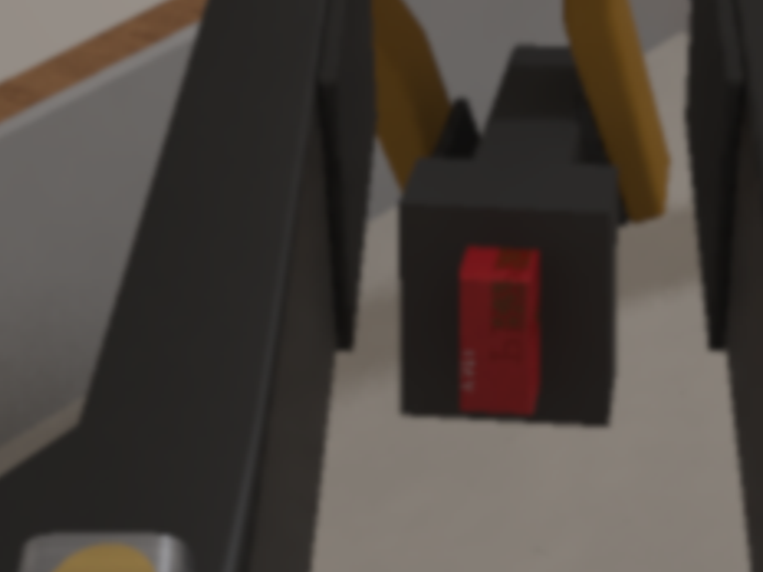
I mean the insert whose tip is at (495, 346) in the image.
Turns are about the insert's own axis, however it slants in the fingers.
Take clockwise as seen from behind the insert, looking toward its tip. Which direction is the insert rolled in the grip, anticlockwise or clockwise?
anticlockwise
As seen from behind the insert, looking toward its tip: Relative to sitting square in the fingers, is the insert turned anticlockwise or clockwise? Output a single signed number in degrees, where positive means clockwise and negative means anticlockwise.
-19
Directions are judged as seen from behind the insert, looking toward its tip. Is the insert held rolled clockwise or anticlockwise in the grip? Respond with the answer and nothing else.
anticlockwise
